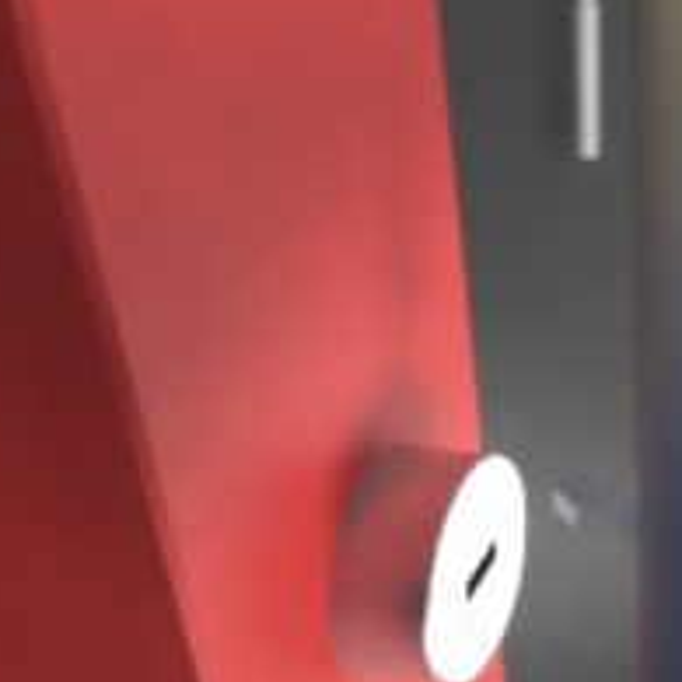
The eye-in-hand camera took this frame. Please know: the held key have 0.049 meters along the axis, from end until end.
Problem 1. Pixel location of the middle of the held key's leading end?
(557, 492)

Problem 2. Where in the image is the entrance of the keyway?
(481, 569)

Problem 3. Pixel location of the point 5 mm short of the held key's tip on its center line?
(608, 497)

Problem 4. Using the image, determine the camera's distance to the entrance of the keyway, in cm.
11.1 cm

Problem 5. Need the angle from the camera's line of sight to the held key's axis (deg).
74.3

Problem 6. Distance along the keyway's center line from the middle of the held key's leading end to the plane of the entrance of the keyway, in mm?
6.5 mm

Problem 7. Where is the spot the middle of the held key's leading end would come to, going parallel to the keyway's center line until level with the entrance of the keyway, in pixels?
(492, 485)
